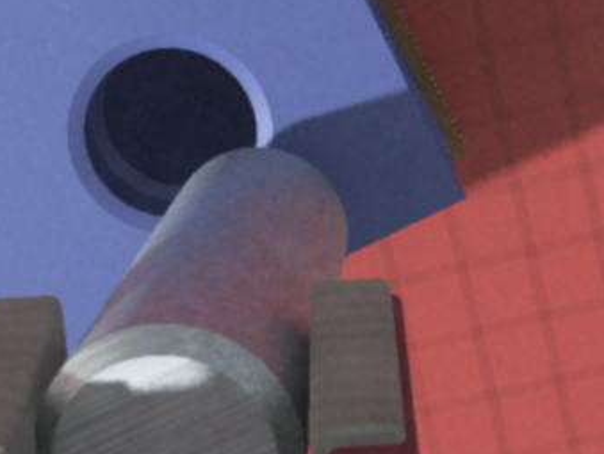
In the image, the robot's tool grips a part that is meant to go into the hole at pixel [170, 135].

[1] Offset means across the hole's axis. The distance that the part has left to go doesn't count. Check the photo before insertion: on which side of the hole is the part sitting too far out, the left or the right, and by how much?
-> The right, 11.9 mm
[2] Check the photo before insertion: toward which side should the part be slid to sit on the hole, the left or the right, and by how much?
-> The left, 11.9 mm
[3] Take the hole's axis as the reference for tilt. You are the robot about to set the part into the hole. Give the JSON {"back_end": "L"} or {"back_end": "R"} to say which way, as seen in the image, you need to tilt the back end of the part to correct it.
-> {"back_end": "R"}
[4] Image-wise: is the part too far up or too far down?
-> Too far down
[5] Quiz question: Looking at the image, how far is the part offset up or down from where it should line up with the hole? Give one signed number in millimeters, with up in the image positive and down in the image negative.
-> -11.0 mm
